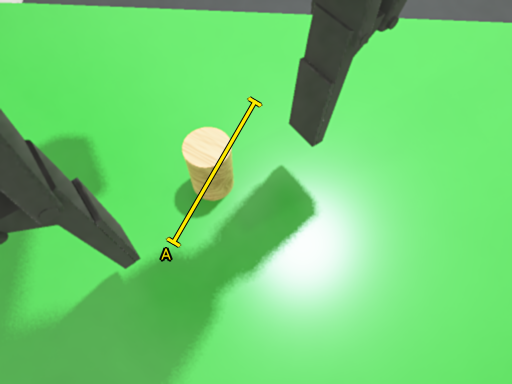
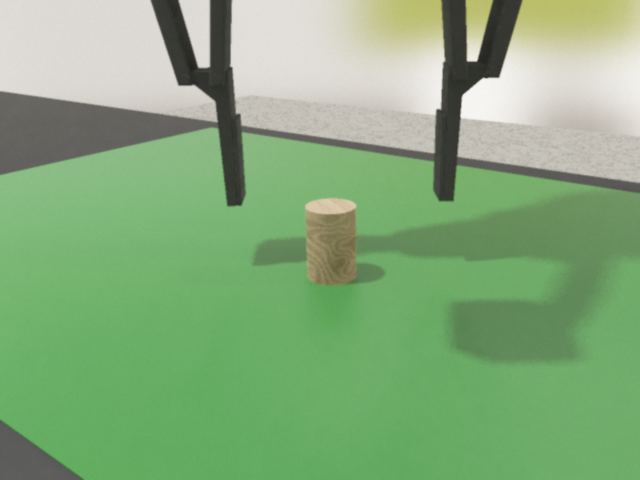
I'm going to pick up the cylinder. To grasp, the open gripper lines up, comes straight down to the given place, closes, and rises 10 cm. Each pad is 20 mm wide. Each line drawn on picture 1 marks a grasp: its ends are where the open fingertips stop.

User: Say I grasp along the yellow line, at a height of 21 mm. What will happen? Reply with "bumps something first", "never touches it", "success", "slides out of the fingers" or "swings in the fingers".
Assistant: success
